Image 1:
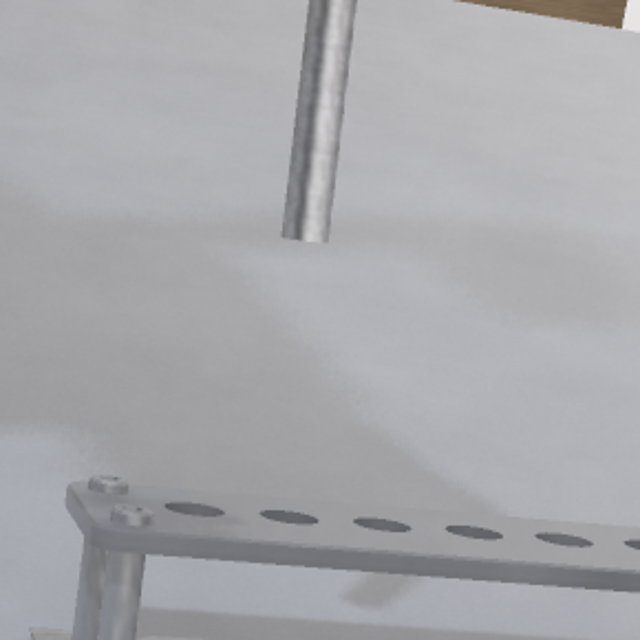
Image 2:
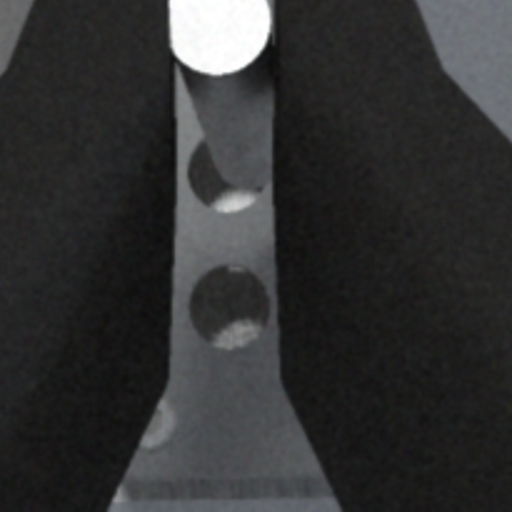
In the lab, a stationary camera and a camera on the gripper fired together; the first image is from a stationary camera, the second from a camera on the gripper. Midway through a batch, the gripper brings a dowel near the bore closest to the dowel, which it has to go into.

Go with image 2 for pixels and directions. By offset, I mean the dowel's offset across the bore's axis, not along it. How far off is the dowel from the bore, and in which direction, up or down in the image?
3.4 mm down

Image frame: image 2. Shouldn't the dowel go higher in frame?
Yes
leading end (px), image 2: (249, 151)
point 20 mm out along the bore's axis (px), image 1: (308, 374)
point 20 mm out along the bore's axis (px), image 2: (227, 142)
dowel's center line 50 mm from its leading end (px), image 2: (223, 47)
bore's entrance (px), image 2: (227, 170)
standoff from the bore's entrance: 38.4 mm
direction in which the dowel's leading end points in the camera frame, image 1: [-0.11, 0.98, 0.13]
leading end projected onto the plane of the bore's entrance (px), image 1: (267, 518)
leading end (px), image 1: (304, 239)
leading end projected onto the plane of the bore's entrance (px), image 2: (245, 204)
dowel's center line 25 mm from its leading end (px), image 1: (326, 52)
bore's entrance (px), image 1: (289, 517)
